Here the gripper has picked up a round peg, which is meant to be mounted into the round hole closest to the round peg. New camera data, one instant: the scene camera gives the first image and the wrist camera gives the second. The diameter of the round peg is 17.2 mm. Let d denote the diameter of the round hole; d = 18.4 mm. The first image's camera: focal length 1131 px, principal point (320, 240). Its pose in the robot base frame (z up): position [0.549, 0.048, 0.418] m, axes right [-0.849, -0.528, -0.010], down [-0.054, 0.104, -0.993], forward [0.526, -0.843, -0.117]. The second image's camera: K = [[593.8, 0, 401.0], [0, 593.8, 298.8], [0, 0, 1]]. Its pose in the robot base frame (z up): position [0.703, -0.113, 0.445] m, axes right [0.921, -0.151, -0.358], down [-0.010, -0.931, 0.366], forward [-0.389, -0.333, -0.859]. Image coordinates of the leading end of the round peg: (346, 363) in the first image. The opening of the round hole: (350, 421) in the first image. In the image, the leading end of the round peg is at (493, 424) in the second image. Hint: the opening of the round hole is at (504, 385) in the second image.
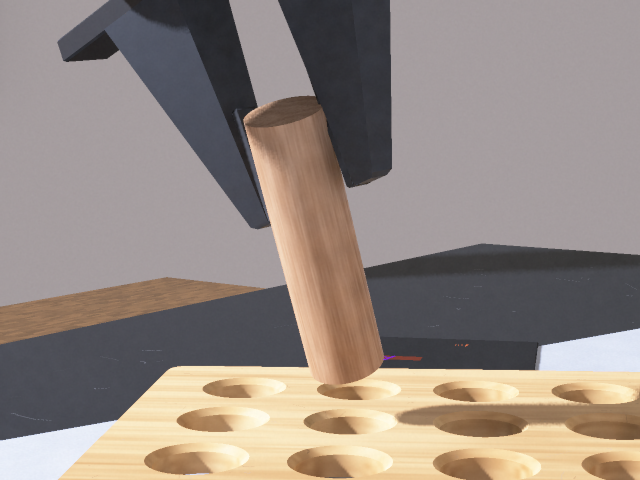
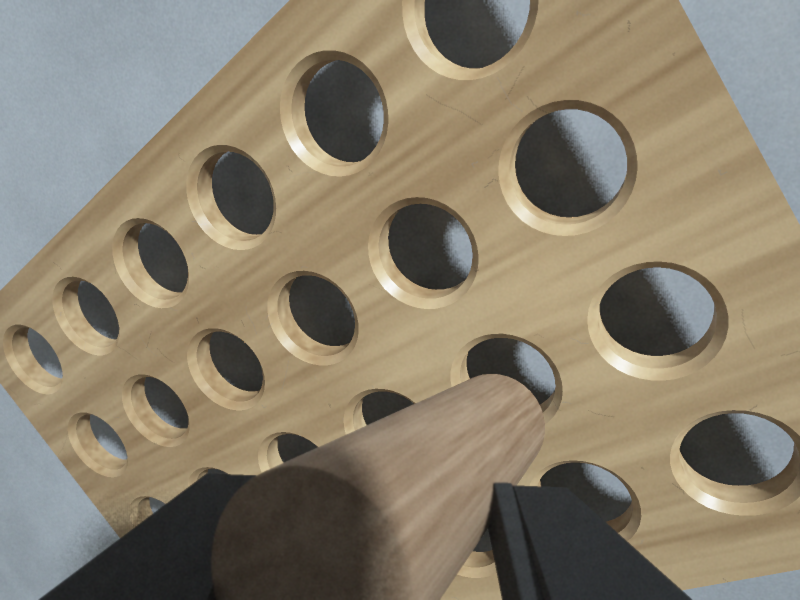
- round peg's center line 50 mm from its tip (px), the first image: (296, 162)
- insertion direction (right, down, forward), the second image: [0.36, -0.37, 0.86]
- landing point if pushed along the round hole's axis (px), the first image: (347, 420)
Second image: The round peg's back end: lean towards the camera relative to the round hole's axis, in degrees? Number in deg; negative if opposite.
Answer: +20
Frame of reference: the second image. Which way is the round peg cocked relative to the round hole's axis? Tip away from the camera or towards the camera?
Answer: away
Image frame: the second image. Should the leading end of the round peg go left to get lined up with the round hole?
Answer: yes
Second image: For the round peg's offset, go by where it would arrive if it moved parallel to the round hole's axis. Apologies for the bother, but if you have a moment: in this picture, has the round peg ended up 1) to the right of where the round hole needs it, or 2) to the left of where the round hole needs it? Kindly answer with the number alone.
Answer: 1
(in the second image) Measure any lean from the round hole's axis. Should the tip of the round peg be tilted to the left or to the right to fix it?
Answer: The tip should be tilted to the left.
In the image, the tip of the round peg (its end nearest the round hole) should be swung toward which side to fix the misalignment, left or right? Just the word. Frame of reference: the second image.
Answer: left
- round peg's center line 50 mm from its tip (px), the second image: (370, 527)
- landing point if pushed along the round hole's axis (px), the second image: (509, 385)
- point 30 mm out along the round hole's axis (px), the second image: (461, 485)
